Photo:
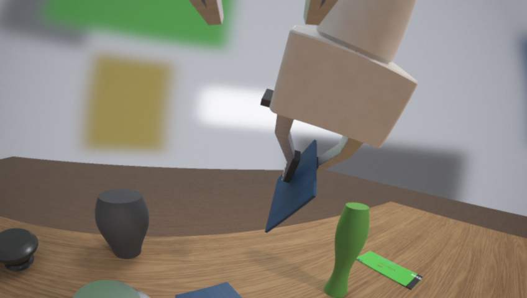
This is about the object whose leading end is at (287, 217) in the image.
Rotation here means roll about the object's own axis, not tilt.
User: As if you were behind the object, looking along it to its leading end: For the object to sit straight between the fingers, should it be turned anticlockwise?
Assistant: No
